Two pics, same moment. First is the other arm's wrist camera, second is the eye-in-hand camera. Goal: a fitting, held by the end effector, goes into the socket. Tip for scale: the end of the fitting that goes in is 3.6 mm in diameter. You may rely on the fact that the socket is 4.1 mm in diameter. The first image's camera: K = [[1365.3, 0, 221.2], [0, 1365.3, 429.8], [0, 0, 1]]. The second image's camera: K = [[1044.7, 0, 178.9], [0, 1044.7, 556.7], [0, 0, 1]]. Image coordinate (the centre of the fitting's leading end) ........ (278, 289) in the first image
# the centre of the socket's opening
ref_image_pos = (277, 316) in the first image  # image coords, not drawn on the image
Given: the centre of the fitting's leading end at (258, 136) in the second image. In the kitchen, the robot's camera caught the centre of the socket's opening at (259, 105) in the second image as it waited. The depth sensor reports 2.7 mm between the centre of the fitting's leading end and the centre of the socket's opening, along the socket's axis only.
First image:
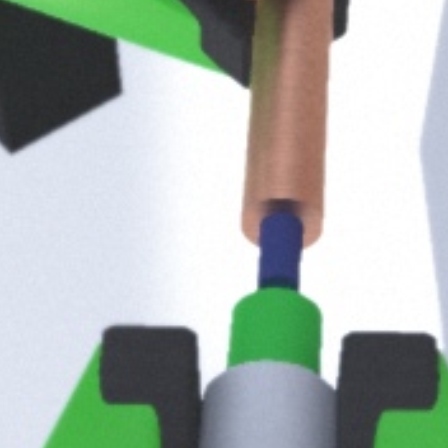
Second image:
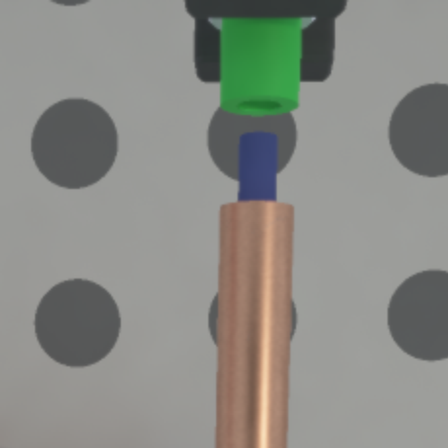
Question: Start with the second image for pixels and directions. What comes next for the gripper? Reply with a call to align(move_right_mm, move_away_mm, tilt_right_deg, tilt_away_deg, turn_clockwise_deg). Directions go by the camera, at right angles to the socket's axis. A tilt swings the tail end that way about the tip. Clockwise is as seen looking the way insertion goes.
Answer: align(0.0, 0.1, 0, 0, 0)
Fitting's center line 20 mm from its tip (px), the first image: (288, 107)
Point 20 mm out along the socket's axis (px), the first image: (289, 130)
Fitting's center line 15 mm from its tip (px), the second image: (254, 299)
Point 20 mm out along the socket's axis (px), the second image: (254, 324)
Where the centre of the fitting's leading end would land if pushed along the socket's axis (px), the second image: (259, 105)
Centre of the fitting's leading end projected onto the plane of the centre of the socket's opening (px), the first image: (276, 316)

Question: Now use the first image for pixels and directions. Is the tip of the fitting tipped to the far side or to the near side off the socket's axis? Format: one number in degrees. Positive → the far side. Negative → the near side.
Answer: 0

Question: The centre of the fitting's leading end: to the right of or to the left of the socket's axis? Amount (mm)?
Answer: 0.1 mm left
